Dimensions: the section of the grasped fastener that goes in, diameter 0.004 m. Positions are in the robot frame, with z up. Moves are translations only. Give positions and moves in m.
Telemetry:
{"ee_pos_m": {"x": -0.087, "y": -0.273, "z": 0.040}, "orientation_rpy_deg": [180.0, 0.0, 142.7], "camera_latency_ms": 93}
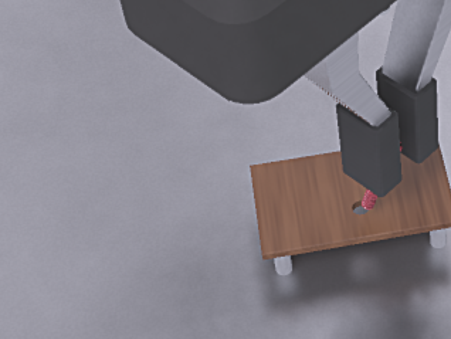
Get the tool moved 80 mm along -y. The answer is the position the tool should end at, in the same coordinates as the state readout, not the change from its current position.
{"x": -0.087, "y": -0.353, "z": 0.040}
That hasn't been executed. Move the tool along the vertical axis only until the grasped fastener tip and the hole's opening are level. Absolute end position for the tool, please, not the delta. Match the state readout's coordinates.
{"x": -0.087, "y": -0.273, "z": 0.035}
